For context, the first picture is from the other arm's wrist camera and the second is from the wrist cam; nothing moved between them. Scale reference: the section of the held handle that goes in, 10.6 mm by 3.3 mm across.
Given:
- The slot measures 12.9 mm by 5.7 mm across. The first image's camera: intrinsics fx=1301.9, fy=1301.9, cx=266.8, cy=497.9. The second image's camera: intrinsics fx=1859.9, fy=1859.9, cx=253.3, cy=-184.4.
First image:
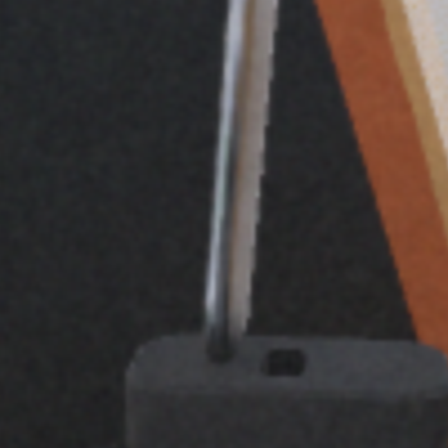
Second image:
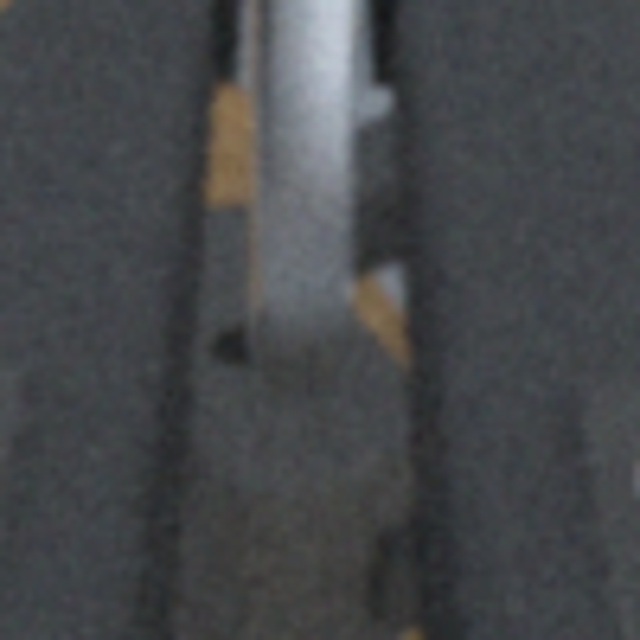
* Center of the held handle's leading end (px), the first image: [222, 358]
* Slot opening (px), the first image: [284, 362]
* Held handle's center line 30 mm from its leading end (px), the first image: [242, 123]
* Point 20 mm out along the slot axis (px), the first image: [287, 208]
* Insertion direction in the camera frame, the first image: [-0.01, 0.92, 0.38]
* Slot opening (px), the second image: [262, 335]
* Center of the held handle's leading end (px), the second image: [299, 384]
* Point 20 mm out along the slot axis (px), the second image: [271, 194]
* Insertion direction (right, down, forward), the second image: [-0.04, 0.87, 0.49]
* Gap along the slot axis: 0 mm
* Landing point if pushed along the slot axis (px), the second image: [299, 386]
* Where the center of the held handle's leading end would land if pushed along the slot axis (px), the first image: [222, 360]
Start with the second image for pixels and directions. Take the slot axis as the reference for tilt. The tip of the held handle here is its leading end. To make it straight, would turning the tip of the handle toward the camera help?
No
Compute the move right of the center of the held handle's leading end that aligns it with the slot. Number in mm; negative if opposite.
-4
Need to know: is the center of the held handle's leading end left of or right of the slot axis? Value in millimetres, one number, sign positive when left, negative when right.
-4
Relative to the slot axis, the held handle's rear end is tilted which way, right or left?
Left
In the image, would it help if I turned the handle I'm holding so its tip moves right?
No
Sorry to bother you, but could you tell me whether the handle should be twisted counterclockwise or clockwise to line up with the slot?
Counterclockwise
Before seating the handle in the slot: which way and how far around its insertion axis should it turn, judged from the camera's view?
counterclockwise 15°
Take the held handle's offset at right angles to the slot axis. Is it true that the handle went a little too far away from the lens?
No
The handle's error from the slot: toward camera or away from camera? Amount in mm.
Toward camera, 7 mm.
